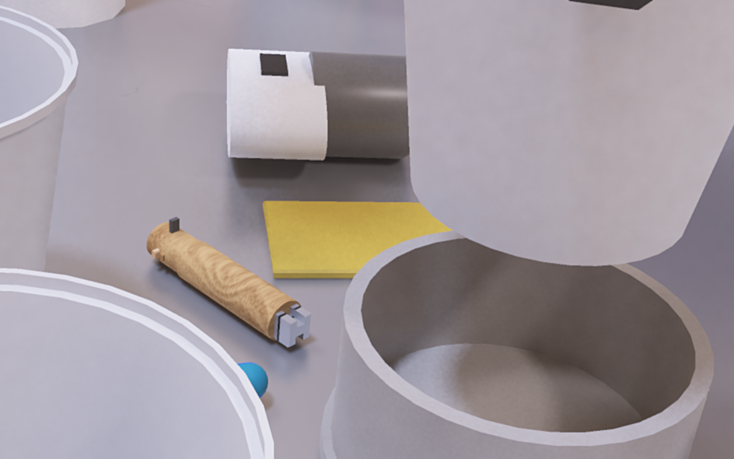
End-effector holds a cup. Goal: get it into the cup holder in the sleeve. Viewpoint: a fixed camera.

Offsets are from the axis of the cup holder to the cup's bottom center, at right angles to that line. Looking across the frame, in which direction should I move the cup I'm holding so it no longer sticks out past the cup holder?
To the right.
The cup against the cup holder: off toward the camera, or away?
away
